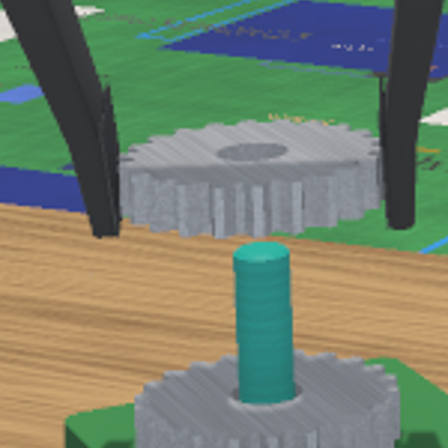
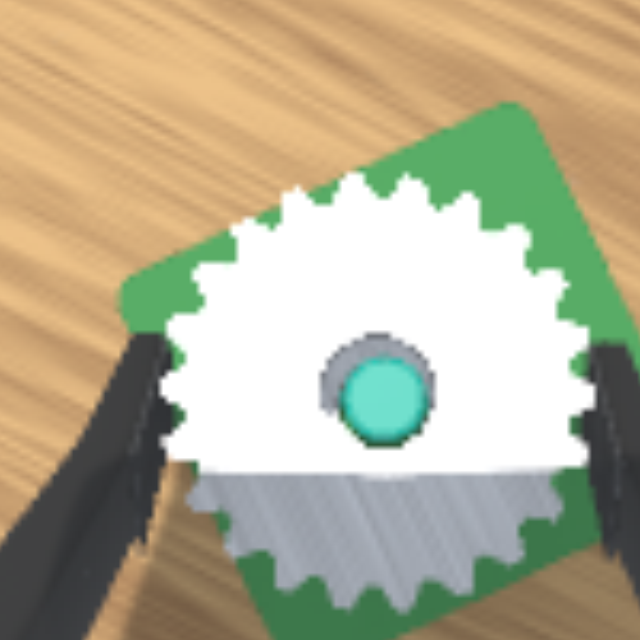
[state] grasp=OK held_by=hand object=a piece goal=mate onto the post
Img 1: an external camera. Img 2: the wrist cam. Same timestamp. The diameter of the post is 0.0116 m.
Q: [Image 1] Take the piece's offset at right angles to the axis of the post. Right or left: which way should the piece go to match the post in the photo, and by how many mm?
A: Right, 1.0 mm

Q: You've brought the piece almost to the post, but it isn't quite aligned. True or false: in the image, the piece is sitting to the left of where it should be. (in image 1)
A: True
